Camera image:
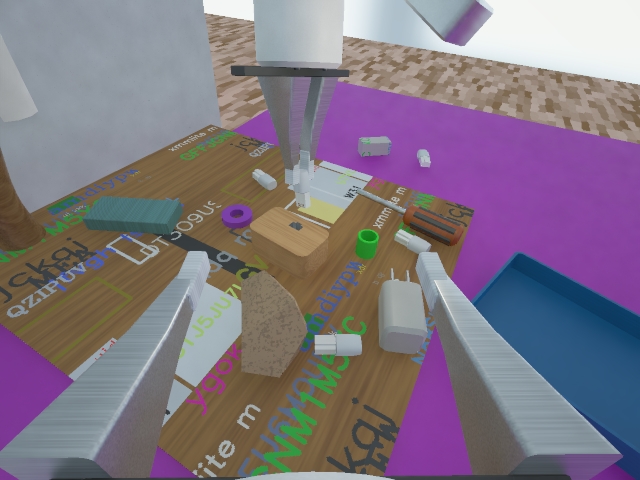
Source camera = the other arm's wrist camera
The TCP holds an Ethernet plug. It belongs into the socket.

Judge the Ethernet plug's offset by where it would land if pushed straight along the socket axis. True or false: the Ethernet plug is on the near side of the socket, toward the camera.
False

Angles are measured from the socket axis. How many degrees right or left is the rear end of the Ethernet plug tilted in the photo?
7° left.

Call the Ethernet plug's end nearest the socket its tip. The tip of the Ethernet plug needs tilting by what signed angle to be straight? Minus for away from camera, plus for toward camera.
-15°

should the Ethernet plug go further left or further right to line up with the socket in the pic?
further left
